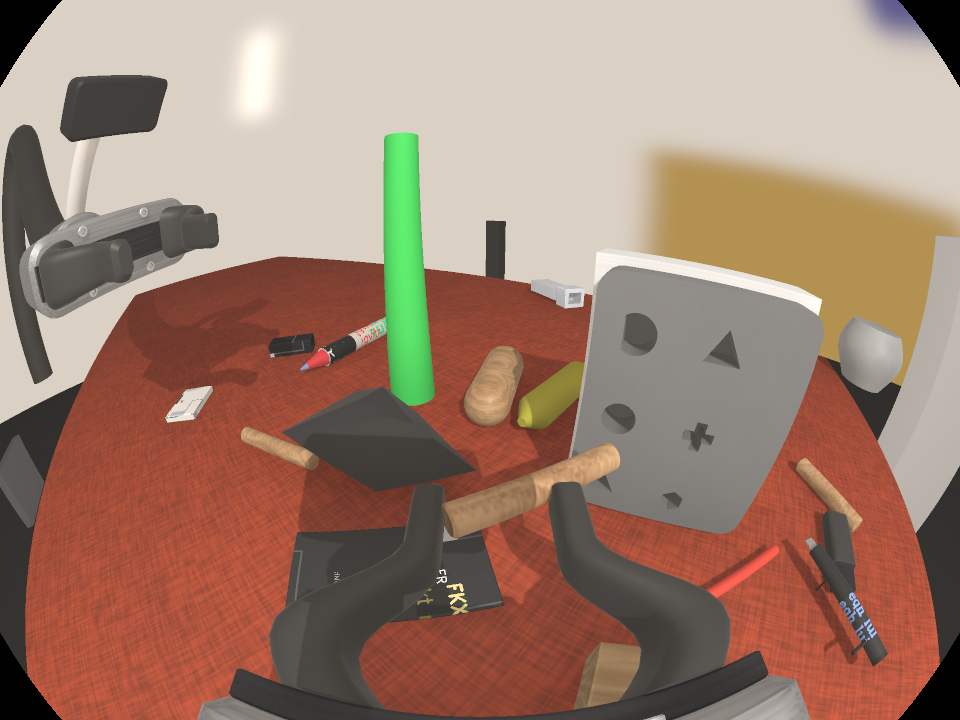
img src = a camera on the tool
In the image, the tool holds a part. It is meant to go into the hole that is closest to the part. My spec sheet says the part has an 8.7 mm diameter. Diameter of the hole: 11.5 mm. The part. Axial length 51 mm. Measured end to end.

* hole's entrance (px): (618, 419)
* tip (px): (610, 456)
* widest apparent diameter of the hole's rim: 34 px
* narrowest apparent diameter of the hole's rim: 30 px
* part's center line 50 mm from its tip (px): (452, 520)
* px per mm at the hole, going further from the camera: 2.7
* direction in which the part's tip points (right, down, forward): [0.89, -0.16, 0.43]
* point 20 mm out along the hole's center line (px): (607, 455)
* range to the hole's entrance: 11.4 cm
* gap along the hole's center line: 14.5 mm
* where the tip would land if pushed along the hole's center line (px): (618, 430)
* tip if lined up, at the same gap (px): (611, 444)

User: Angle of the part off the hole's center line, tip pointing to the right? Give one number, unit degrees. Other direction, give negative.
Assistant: 35

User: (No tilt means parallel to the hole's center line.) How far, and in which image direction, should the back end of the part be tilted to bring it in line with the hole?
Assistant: 35° to the right

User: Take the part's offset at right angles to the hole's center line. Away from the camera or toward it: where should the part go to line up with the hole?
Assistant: Toward it
